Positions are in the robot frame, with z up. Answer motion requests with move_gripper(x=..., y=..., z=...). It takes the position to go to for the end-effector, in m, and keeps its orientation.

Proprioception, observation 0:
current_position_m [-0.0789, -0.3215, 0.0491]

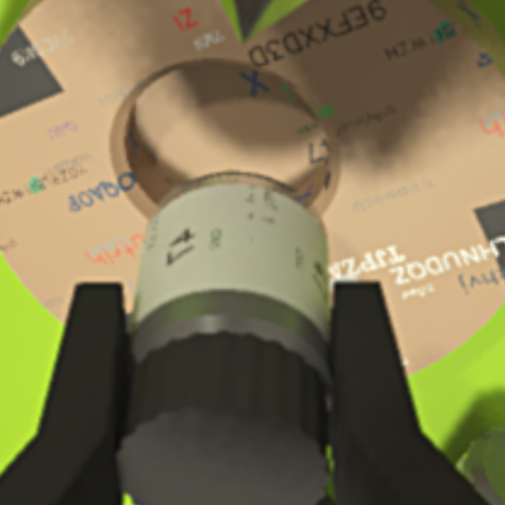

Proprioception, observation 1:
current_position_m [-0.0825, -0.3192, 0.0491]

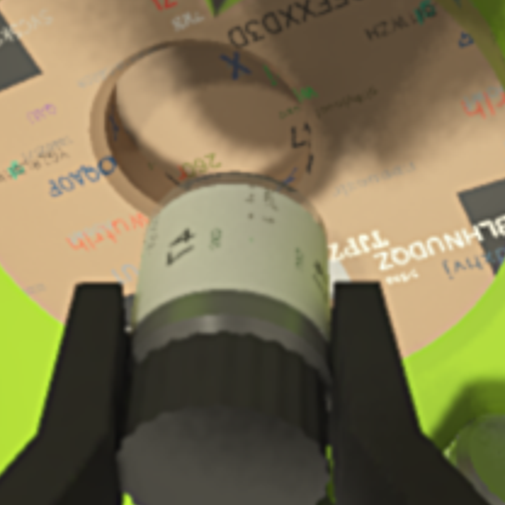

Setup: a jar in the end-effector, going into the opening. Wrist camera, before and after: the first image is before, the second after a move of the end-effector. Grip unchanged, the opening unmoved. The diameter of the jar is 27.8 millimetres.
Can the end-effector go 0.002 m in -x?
move_gripper(x=-0.0845, y=-0.3192, z=0.0491)
